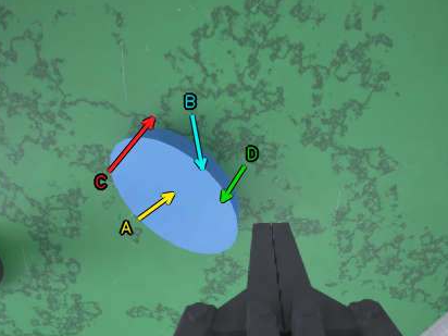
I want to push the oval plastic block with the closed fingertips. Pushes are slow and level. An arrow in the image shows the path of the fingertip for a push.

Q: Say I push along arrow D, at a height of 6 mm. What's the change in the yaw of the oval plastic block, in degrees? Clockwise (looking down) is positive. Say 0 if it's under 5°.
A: 23
